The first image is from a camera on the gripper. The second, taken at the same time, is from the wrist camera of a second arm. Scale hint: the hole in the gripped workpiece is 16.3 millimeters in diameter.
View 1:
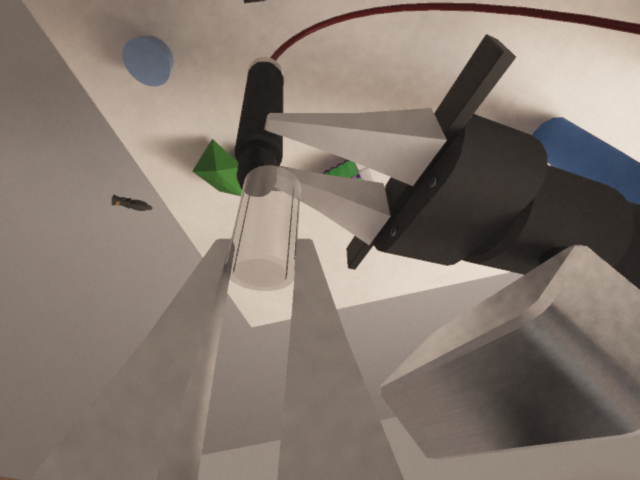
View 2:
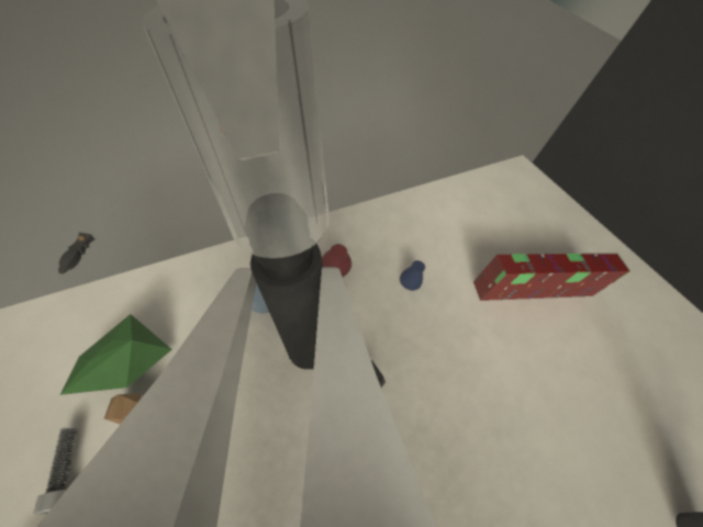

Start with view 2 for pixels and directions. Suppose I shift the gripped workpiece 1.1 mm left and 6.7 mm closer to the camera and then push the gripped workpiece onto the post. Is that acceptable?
Not yet. That move goes the wrong way. Swing the gripped workpiece's tail end 4° closer to the camera, pivoting on its leading end. Shift the gripped workpiece 1.1 mm left and 6.7 mm farther from the camera. Then guide it straight on.
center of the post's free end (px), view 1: [256, 185]
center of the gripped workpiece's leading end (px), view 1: [272, 187]
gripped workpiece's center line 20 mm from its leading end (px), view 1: [267, 227]
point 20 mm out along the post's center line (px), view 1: [252, 224]
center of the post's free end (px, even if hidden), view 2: [273, 210]
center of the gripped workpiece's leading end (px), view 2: [281, 221]
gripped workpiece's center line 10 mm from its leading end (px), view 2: [272, 185]
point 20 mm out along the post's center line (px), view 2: [253, 137]
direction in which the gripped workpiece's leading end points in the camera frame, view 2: [0.02, 0.63, 0.78]
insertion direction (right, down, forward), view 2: [0.00, 0.57, 0.82]
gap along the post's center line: 2.7 mm
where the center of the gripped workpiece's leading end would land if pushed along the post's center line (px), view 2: [283, 229]
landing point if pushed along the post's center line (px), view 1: [273, 182]
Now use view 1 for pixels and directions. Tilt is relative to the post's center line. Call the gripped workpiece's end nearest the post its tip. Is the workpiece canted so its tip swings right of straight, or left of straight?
Right
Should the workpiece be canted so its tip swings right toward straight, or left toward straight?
Left
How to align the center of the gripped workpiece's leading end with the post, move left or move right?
left
